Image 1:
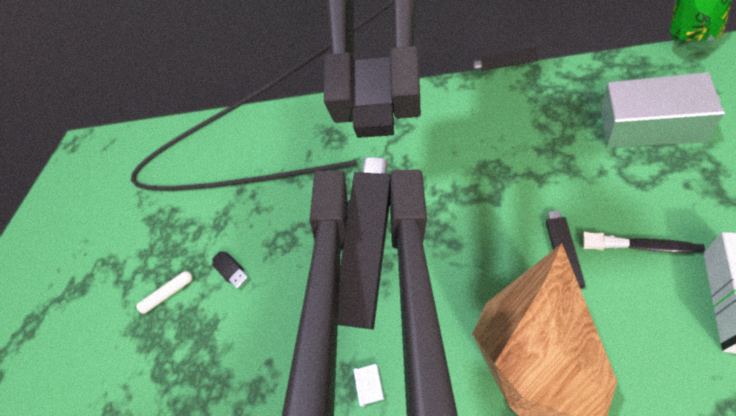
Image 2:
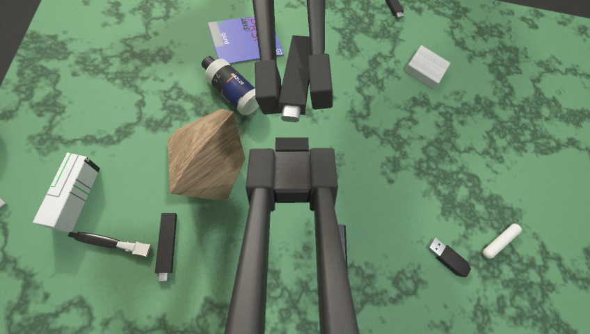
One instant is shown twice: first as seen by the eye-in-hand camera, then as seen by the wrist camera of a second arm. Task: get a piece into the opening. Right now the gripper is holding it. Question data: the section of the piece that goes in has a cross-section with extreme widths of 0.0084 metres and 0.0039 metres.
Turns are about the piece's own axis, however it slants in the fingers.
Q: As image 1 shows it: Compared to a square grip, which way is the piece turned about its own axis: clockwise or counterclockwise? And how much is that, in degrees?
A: counterclockwise, 7°
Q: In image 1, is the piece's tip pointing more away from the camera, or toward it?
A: away
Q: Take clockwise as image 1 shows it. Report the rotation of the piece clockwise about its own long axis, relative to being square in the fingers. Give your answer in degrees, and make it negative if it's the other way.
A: -7
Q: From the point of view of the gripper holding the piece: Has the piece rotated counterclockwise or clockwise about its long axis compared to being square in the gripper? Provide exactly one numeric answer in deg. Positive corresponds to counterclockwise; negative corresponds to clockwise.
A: 7
